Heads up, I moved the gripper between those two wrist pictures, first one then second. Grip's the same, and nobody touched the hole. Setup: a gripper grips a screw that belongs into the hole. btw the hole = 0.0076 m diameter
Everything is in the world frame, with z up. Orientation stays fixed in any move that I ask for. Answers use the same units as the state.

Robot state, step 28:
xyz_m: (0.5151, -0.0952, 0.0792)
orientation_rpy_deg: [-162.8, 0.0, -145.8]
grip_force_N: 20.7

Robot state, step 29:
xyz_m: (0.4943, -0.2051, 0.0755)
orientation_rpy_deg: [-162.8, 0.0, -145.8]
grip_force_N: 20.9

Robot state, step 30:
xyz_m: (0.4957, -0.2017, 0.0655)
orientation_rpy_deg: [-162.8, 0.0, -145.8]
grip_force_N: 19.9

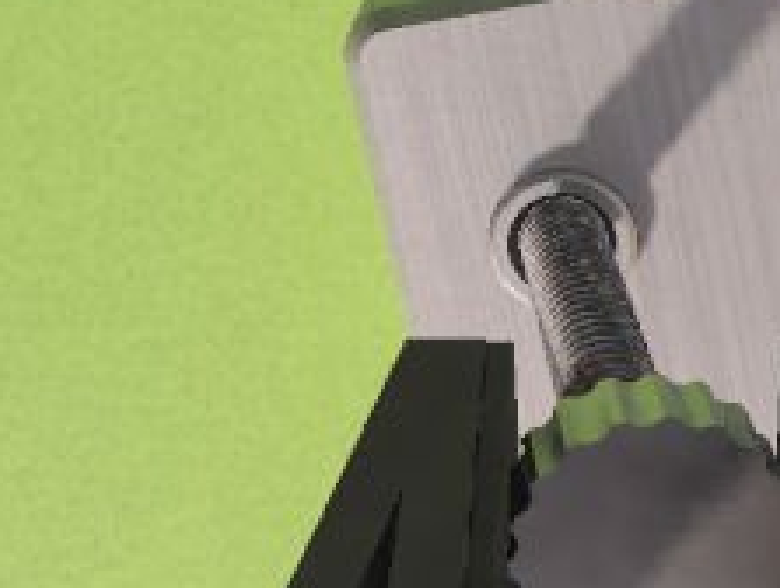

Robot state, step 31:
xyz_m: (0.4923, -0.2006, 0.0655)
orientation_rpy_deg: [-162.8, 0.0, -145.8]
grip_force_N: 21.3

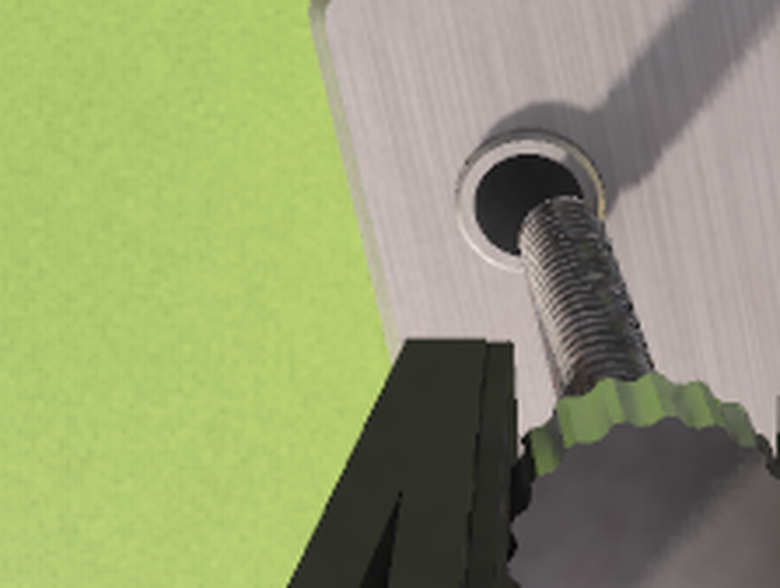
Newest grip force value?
21.3 N
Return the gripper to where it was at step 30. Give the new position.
(0.4957, -0.2017, 0.0655)
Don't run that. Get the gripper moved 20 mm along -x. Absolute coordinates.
(0.4723, -0.2006, 0.0655)
